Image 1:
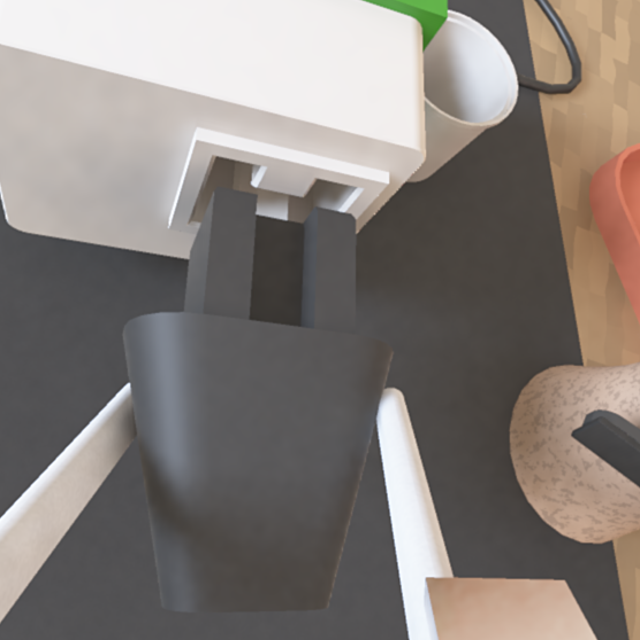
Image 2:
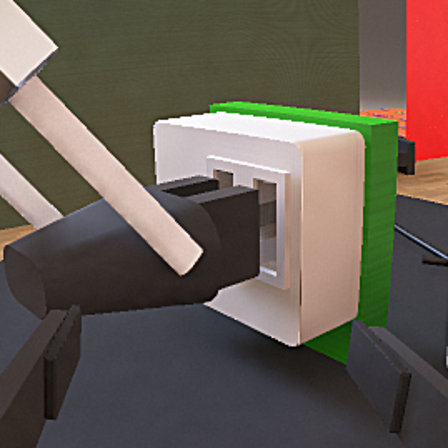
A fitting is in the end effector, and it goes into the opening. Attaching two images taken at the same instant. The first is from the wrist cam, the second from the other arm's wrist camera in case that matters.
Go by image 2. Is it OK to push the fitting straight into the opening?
Yes. It's lined up and straight, so push it straight in.
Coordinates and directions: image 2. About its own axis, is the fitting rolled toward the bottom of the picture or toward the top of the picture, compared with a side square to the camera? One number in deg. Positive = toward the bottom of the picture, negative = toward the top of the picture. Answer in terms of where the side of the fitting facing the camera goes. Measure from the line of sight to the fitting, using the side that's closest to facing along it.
22
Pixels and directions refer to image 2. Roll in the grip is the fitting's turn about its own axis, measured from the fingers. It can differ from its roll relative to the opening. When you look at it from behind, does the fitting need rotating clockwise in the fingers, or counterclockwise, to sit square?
counterclockwise
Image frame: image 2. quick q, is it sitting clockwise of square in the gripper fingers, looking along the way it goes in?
yes
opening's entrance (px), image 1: (270, 208)
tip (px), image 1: (268, 230)
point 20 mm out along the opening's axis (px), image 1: (265, 286)
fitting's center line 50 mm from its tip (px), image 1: (255, 445)
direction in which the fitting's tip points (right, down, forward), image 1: [0.02, -0.95, 0.33]
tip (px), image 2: (231, 223)
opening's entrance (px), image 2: (243, 220)
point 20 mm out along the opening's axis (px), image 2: (200, 232)
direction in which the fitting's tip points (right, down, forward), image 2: [0.81, -0.25, 0.53]
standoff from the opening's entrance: 5.9 mm
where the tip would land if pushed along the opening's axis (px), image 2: (243, 220)
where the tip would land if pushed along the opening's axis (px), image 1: (269, 207)
